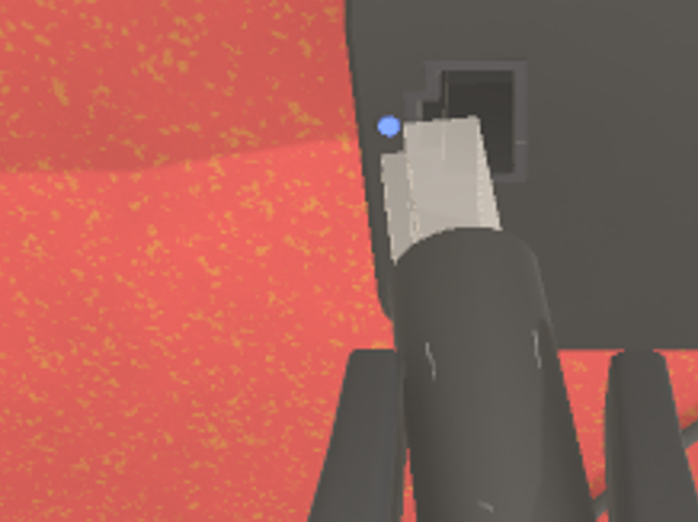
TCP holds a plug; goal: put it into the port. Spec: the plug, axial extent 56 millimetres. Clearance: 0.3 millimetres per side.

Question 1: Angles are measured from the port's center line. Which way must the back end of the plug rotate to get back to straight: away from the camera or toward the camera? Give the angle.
Toward the camera, 2°

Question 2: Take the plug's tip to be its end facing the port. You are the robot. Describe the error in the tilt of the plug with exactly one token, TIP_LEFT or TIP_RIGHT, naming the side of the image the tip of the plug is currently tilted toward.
TIP_LEFT

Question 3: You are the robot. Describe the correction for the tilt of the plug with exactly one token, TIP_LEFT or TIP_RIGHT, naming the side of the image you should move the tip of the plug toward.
TIP_RIGHT

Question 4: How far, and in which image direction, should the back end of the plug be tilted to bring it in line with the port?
9° to the left

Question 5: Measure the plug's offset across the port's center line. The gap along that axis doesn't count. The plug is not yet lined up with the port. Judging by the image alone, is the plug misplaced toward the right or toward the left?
Toward the left

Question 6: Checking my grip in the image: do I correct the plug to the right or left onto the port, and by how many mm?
Right, 3.2 mm
